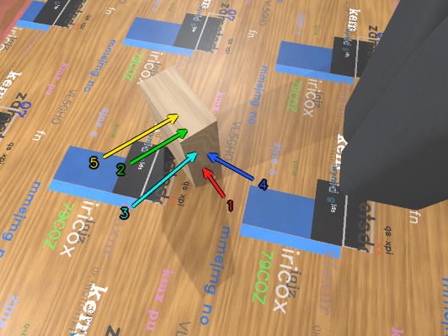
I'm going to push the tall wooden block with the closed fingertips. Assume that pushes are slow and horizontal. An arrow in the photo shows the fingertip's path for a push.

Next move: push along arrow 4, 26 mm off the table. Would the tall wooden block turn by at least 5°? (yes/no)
no

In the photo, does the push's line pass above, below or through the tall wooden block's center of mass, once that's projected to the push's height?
Through it

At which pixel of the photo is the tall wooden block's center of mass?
[185, 133]

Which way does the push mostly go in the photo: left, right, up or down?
left
